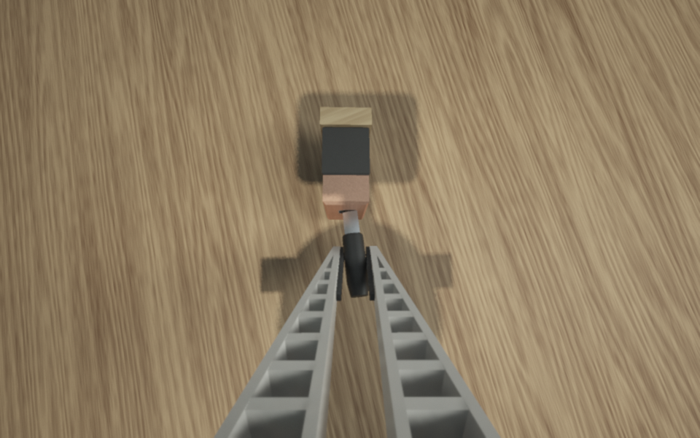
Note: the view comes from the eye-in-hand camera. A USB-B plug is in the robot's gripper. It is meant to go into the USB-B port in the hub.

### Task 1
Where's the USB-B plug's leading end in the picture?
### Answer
(350, 214)
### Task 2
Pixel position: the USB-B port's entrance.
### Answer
(346, 211)
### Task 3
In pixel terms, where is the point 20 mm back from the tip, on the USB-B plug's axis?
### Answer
(354, 251)
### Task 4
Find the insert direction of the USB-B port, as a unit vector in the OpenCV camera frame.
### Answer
[-0.01, -0.99, 0.17]
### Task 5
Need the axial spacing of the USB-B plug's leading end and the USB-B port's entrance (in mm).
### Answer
1.2
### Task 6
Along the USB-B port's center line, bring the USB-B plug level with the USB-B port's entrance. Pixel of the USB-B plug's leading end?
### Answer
(350, 211)
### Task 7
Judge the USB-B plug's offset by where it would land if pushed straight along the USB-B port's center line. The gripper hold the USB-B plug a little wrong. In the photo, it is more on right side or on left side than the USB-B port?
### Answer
Right side
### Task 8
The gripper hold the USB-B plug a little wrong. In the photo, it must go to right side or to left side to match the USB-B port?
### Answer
Left side
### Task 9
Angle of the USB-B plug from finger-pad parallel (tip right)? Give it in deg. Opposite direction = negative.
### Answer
-6
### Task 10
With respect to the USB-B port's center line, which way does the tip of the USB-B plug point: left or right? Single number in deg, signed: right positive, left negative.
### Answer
-6
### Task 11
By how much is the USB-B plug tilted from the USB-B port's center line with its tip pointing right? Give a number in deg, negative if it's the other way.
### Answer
-6
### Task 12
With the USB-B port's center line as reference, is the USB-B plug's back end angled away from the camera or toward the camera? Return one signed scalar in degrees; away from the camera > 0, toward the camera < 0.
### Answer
-12
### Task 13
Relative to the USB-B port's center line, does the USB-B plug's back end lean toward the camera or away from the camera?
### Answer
Toward
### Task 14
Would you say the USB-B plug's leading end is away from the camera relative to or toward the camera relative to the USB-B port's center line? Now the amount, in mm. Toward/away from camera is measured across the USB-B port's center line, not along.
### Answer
Can't tell exactly from this view: probably between 9.0 mm toward and 1.0 mm away. A closer look or another angle would help.
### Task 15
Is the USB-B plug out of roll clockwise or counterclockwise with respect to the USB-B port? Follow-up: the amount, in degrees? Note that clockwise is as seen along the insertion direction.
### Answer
Can't tell exactly from this view: somewhere between 10° clockwise and 20° counterclockwise. A closer look or another angle would help.
